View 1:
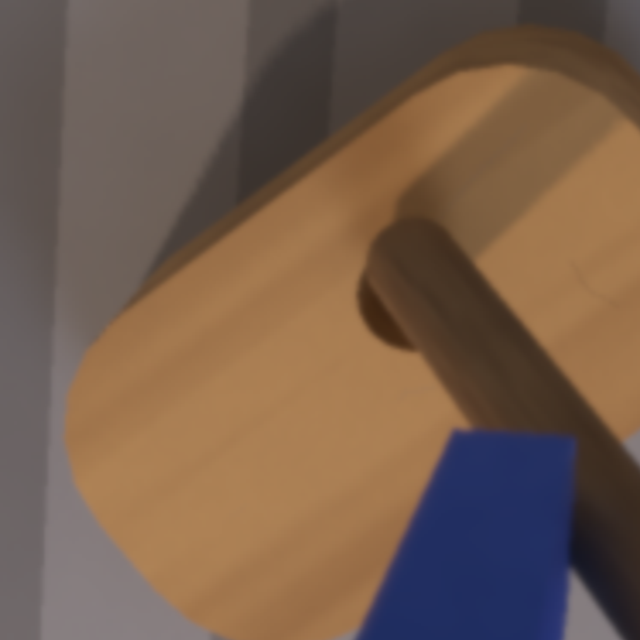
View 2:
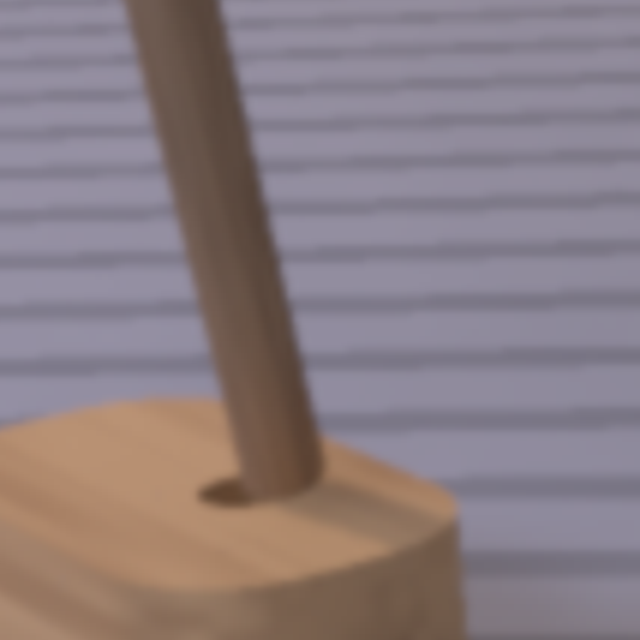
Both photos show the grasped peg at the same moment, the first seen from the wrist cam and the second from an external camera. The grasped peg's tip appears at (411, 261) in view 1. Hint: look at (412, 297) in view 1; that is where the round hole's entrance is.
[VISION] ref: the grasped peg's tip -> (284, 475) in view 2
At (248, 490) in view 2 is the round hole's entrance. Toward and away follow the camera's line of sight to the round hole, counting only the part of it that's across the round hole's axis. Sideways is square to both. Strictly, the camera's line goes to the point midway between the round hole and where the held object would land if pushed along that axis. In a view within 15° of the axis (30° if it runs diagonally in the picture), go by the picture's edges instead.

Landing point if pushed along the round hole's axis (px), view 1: (413, 257)
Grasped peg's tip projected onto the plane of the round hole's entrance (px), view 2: (286, 489)

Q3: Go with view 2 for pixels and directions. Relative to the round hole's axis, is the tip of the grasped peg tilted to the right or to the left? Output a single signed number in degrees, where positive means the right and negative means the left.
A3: +6.5
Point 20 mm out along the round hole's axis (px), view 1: (373, 376)
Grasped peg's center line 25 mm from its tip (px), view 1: (502, 380)

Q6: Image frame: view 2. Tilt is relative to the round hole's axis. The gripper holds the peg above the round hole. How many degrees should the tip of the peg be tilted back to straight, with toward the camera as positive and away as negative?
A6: +18.5°

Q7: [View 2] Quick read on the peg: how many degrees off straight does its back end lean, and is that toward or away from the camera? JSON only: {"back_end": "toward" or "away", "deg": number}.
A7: {"back_end": "toward", "deg": 18.5}
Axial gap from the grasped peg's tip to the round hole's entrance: 1 mm

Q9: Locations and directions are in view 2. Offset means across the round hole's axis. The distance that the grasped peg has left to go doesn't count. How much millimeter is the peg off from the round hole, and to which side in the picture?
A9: 3 mm to the right

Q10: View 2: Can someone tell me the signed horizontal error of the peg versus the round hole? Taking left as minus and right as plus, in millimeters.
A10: +3 mm
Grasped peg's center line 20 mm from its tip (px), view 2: (230, 246)
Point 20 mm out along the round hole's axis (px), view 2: (221, 221)
